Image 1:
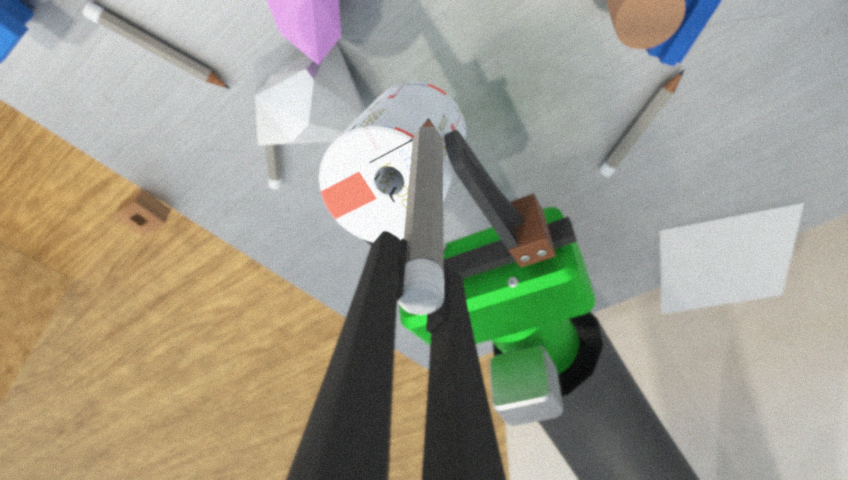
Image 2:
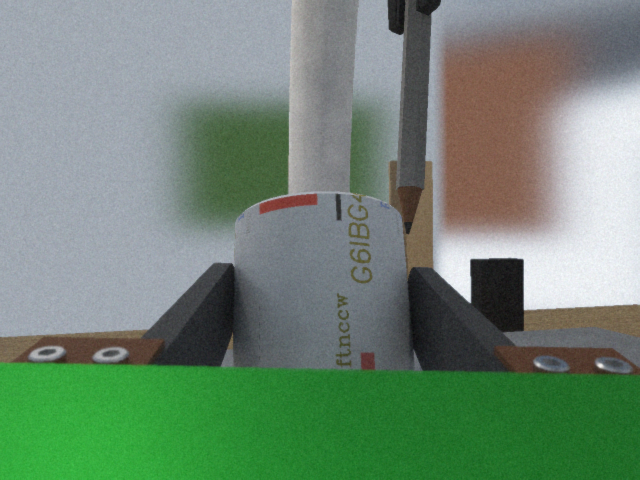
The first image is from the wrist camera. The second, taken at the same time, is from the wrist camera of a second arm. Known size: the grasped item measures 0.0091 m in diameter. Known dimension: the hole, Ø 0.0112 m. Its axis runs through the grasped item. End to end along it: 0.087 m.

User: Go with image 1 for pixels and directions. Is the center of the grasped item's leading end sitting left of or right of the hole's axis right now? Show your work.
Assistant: Leading end at [428, 119], hole at [389, 181]
Gap along the axis ≈ 1.9 mm
Pushed straight in, it lands at [429, 118]
Its miss has a component of 41.3 px right
Scale that way ≈ 2.88 px/mm
Offset = 41.3 / 2.88 = 14.3 mm
Final answer: right
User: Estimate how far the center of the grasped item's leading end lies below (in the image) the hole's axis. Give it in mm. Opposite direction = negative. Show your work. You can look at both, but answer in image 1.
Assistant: Leading end at [428, 119], hole at [389, 181]
Gap along the axis ≈ 1.9 mm
Pushed straight in, it lands at [429, 118]
Its miss has a component of 66.3 px up in the image
Scale that way ≈ 2.8 px/mm
Offset = 66.3 / 2.8 = 23.7 mm
Final answer: -23.7
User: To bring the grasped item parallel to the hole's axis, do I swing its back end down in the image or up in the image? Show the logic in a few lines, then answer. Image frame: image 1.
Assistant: Leading end at [428, 119]
50 mm back along its center line: [424, 201]
If it were straight, that would be at [391, 180]
The difference has a component of 20.4 px down in the image
At about 3.69 px/mm, that's 20.4 / 3.69 = 5.5 mm
Its back end leans asin(5.5 / 50) = 6° that way, so its leading end points up in the image
Final answer: up
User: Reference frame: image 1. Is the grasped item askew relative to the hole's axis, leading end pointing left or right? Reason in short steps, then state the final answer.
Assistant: Leading end at [428, 119]
50 mm back along its center line: [424, 201]
If it were straight, that would be at [391, 180]
The difference has a component of 32.8 px right
At about 3.95 px/mm, that's 32.8 / 3.95 = 8.3 mm
Its back end leans asin(8.3 / 50) = 10° that way, so its leading end points left
Final answer: left
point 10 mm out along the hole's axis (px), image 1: [381, 193]
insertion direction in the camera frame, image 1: [0.19, -0.49, 0.85]
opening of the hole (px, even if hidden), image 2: [335, 224]
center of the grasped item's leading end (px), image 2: [407, 234]
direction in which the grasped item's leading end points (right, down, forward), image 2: [-0.07, 0.99, -0.15]
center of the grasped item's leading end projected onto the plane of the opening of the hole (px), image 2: [408, 239]
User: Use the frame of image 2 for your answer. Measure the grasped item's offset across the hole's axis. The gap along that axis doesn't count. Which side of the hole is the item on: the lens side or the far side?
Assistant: the far side
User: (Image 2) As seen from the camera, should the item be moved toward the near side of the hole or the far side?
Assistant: near
